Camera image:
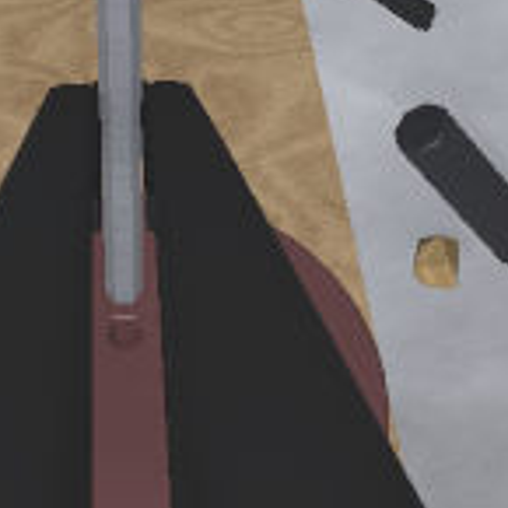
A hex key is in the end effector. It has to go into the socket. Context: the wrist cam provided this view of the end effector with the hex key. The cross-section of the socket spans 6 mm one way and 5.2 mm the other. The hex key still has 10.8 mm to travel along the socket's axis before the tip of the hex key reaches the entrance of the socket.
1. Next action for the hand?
It's lined up and straight, so push it straight in.

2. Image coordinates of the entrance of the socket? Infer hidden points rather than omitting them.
[125, 333]

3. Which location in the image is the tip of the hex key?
[124, 291]

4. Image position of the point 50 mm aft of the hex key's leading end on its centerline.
[119, 37]

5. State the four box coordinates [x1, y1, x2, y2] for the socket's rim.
[106, 318, 143, 348]

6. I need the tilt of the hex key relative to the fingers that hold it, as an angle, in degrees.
74 degrees

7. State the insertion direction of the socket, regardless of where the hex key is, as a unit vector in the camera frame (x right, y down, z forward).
[0.02, 0.78, 0.63]

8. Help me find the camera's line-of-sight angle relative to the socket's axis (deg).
34 degrees

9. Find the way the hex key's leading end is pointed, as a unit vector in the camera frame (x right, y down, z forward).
[0.01, 0.78, 0.63]

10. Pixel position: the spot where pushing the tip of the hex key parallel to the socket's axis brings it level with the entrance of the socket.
[125, 334]
